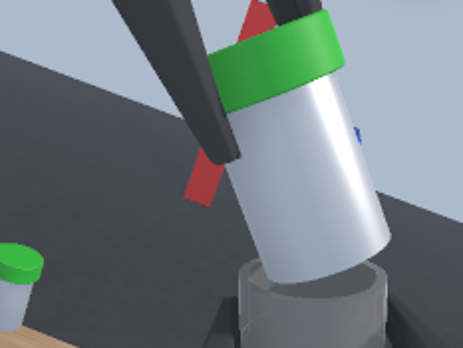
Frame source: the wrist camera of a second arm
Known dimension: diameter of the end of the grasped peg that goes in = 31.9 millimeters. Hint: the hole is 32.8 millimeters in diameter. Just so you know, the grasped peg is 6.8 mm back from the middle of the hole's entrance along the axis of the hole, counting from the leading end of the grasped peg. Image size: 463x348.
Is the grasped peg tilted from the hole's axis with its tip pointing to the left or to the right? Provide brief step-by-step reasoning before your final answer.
Tip at (327, 254)
50 mm back along its center line: (257, 62)
If it were straight, that would be at (331, 48)
The difference has a component of 73.7 px to the left
At about 4.31 px/mm, that's 73.7 / 4.31 = 17.1 mm
Its rear end leans asin(17.1 / 50) = 20° that way, so its tip points to the right
Answer: Right
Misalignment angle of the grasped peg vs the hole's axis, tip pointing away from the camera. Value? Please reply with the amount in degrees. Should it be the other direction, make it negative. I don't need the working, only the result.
-1
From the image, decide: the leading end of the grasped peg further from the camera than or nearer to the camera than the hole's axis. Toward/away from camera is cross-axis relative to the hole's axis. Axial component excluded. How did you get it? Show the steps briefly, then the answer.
Tip at (327, 254), hole at (311, 274)
Gap along the axis ≈ 6.8 mm
Pushed straight in, it lands at (327, 280)
Its miss has a component of 5.3 px nearer to the camera
Scale that way ≈ 1.37 px/mm
Offset = 5.3 / 1.37 = 3.9 mm
Answer: Nearer
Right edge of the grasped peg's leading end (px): (390, 234)
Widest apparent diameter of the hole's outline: 129 px
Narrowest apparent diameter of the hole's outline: 44 px
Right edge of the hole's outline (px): (377, 276)
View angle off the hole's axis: 70°
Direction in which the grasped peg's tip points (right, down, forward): [0.36, 0.92, 0.18]
